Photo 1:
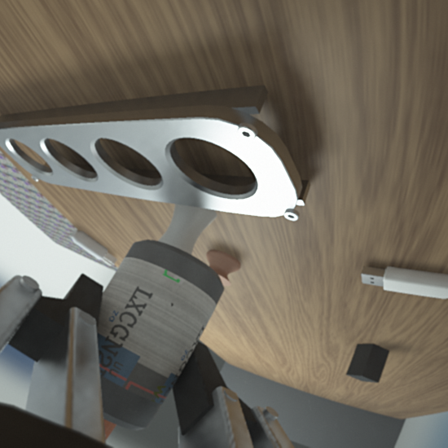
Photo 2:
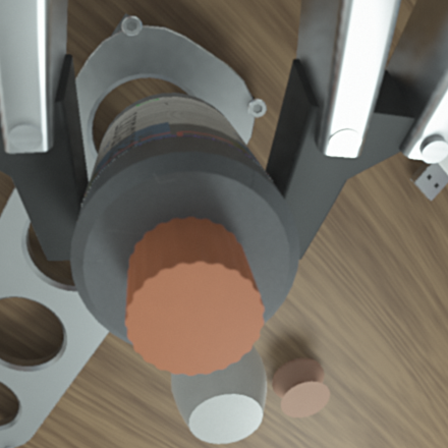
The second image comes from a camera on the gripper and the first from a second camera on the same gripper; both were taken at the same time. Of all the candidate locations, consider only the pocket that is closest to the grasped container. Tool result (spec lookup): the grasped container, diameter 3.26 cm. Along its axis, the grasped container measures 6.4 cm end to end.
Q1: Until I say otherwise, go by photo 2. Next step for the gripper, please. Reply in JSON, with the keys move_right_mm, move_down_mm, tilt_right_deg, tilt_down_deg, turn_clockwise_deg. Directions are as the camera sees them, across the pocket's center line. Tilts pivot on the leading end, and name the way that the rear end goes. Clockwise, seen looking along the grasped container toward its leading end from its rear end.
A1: {"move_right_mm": -4.6, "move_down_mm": 2.5, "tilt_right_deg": 1, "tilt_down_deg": 1, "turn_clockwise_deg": 0}
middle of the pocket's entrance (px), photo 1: [210, 171]
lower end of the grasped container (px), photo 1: [180, 263]
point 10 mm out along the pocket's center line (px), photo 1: [198, 194]
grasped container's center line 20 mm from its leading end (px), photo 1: [149, 318]
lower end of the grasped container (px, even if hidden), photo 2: [170, 160]
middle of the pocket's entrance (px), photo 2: [147, 133]
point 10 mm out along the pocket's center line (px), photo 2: [148, 141]
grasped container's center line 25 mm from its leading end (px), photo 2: [176, 199]
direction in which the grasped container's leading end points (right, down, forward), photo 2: [-0.02, -0.55, 0.84]
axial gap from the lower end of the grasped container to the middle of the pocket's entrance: 35.1 mm
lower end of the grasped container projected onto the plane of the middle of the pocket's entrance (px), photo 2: [162, 125]
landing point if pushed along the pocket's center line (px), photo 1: [223, 176]
